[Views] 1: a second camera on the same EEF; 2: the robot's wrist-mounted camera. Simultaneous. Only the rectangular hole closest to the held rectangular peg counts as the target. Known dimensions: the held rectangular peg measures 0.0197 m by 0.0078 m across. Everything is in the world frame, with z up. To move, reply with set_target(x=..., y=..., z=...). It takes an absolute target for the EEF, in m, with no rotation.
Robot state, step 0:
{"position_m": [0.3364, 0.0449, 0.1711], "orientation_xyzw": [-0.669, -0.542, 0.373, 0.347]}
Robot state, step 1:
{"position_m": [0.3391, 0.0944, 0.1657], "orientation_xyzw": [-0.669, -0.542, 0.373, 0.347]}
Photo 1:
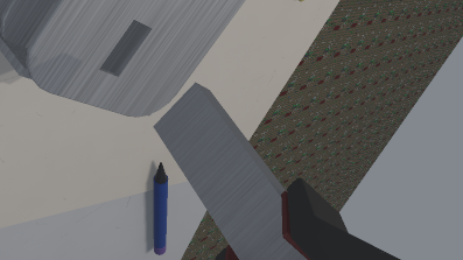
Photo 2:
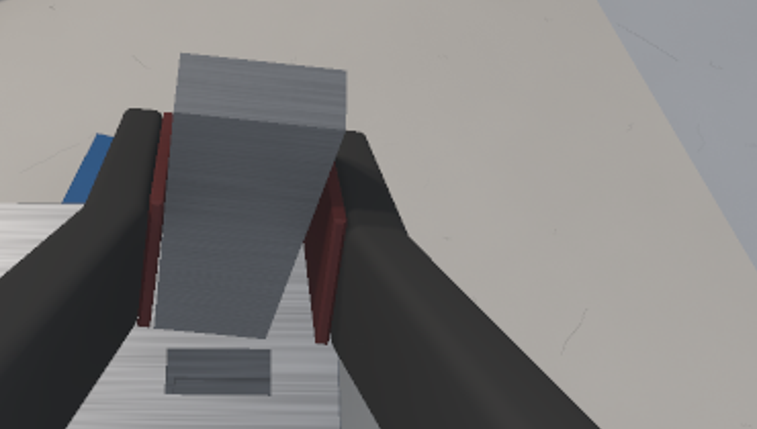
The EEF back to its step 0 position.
set_target(x=0.3364, y=0.0449, z=0.1711)
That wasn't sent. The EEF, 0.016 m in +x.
set_target(x=0.3551, y=0.0944, z=0.1657)
